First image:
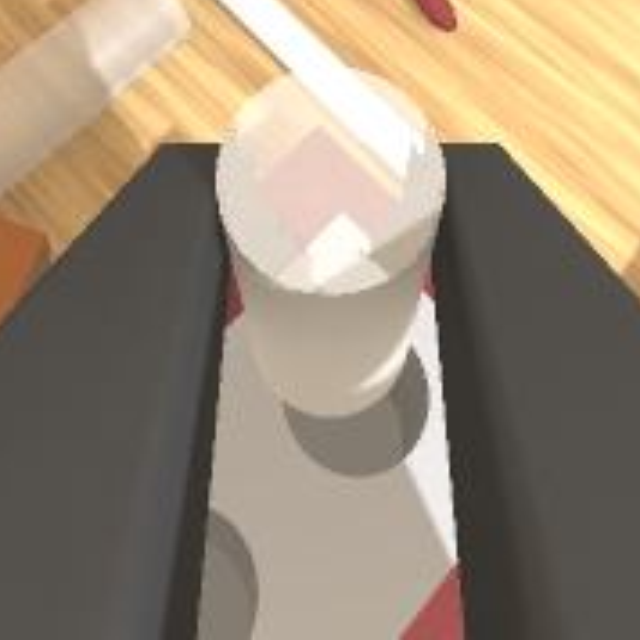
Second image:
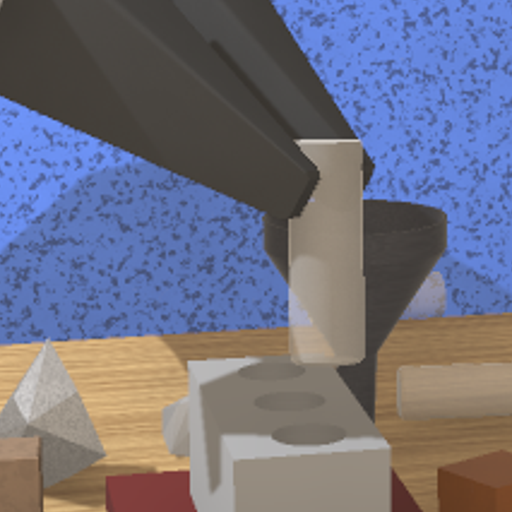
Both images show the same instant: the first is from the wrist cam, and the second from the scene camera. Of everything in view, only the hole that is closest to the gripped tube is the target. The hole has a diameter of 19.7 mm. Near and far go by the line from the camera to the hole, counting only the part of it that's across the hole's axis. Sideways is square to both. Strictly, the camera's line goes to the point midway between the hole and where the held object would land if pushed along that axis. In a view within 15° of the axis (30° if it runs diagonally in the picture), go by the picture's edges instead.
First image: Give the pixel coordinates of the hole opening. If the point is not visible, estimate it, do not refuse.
(356,392)
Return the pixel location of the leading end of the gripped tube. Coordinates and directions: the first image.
(330,331)
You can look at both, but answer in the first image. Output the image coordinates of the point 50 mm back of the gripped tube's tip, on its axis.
(330,201)
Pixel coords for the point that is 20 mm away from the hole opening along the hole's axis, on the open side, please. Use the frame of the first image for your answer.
(373,349)
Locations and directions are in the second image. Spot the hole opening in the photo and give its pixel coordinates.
(309,434)
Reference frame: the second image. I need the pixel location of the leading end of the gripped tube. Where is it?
(327,361)
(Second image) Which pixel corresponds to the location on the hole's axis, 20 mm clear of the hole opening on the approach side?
(308,359)
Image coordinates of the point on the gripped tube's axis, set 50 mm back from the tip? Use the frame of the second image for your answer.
(325,168)
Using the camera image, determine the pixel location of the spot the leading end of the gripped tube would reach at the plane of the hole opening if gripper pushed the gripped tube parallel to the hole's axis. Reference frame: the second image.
(328,430)
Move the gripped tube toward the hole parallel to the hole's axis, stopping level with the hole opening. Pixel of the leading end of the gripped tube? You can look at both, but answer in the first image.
(318,373)
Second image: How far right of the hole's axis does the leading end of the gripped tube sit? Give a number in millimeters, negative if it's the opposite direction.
5
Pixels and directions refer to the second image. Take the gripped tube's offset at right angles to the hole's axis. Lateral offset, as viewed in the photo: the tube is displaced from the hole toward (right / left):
Right
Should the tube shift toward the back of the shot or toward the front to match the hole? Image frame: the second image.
Toward the front
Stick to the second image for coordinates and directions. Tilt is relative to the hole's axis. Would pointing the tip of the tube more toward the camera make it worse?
Yes
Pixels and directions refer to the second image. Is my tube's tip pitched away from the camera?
No.
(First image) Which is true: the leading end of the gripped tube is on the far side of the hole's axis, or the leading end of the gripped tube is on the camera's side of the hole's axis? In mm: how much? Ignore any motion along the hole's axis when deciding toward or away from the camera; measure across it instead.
0 mm
